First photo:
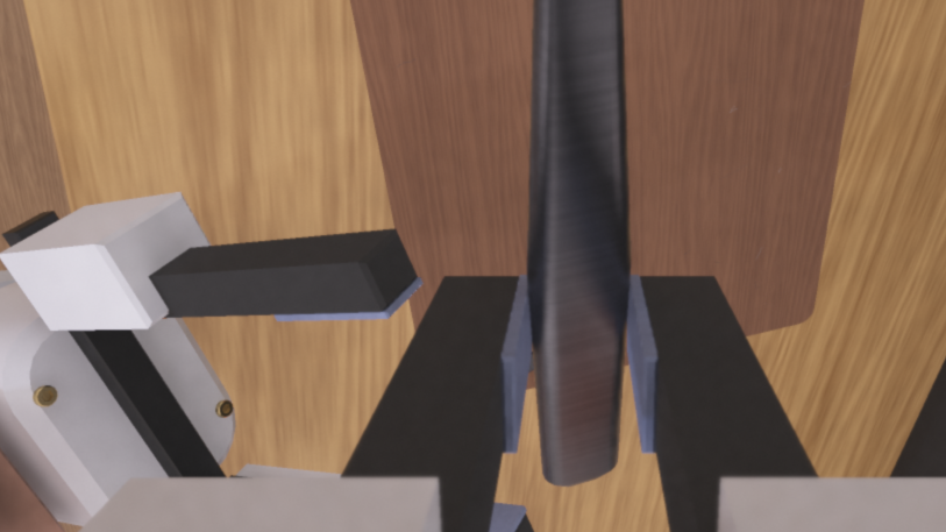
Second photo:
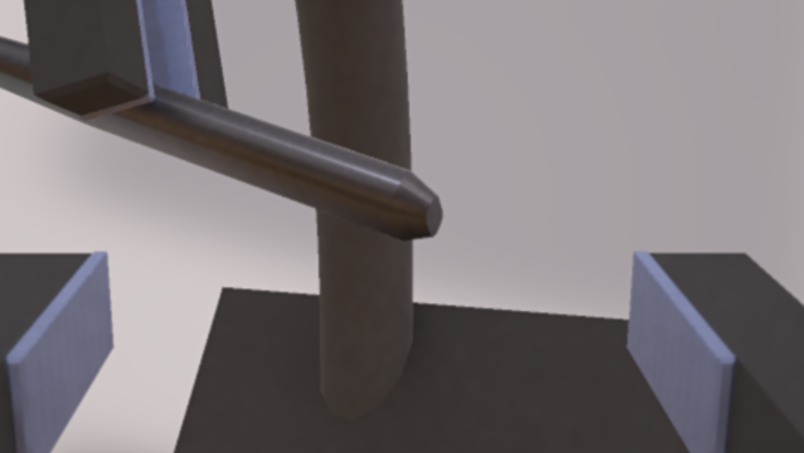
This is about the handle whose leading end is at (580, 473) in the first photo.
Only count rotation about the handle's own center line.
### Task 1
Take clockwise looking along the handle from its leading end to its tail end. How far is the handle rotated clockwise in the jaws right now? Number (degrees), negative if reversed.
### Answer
17
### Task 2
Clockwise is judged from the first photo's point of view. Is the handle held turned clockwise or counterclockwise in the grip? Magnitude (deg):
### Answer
Counterclockwise, 17 degrees
